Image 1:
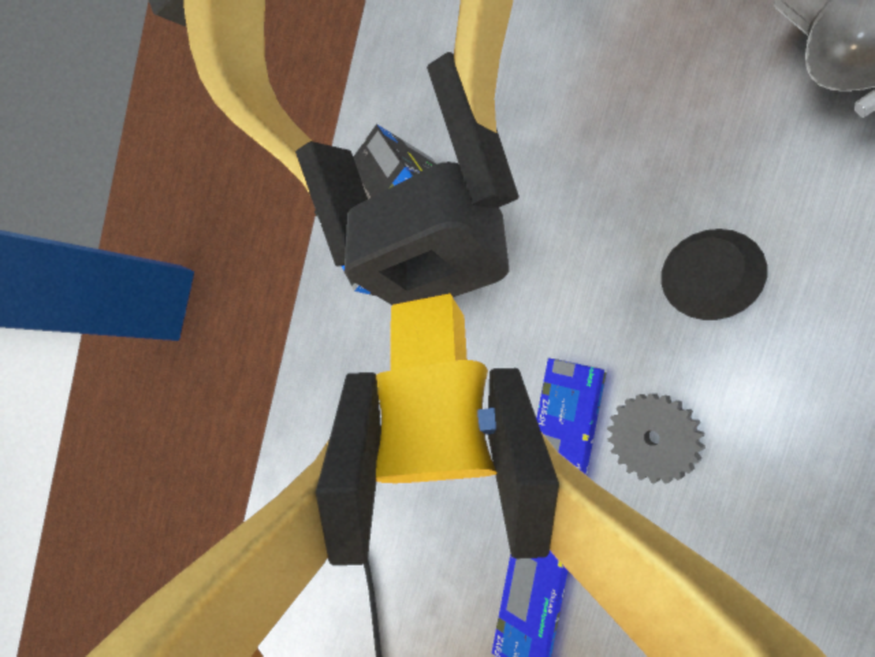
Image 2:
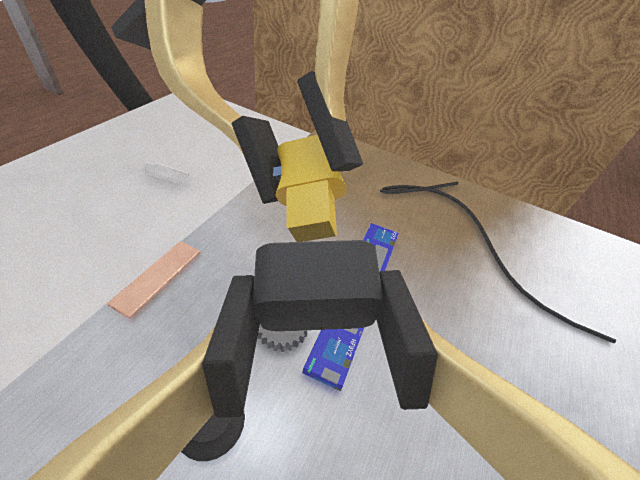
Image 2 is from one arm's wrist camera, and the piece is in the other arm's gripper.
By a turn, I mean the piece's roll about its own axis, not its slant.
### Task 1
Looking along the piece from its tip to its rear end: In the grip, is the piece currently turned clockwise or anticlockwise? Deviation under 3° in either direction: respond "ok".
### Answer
Clockwise

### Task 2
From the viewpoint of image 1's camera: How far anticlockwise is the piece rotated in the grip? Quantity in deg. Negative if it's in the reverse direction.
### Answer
19

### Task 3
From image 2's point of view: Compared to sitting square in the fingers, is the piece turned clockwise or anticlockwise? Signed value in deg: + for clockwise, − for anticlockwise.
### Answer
19

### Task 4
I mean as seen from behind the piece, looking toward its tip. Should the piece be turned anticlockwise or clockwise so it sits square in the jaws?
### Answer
Clockwise
